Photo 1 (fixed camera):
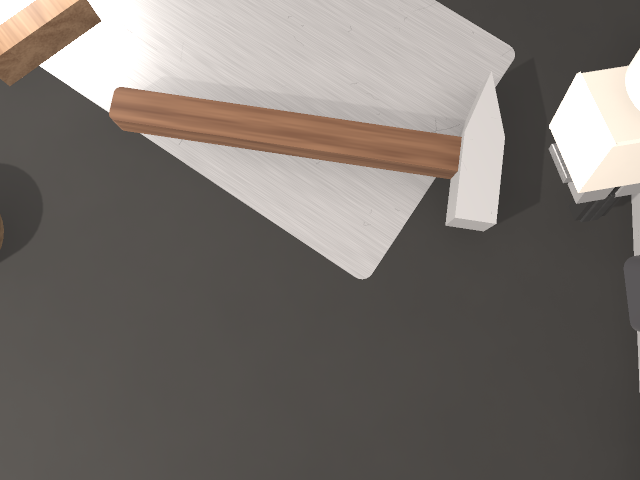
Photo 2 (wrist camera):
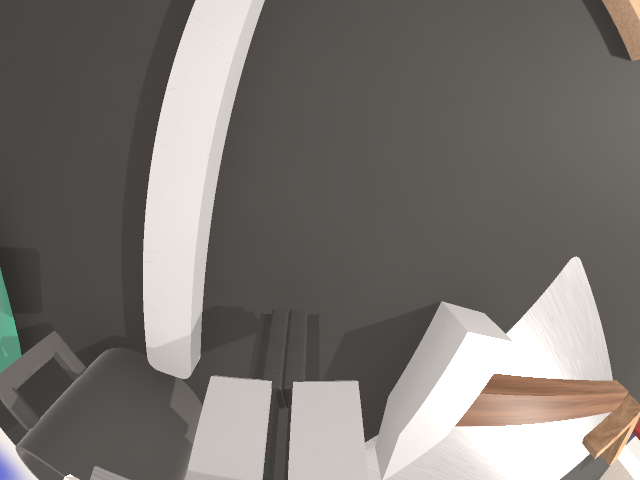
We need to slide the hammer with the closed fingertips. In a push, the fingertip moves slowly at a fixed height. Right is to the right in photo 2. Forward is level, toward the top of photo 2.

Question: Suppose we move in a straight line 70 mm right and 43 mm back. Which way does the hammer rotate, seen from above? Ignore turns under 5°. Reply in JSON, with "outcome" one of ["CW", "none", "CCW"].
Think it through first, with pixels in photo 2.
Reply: The push goes from [290, 321] to [442, 391].
In photo 2, it goes mostly right.
The center of mass is at [459, 396].
The push's line passes through the center of mass.
Pushing right, through the center of mass, slides it with almost no turn.
Answer: {"outcome": "none"}

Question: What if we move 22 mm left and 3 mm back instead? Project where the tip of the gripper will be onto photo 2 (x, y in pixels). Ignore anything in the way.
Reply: [235, 326]

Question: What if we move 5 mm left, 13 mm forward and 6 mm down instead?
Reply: [277, 283]

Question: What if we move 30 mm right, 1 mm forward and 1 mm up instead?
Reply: [369, 321]

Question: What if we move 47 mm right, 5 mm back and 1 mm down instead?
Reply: [410, 328]
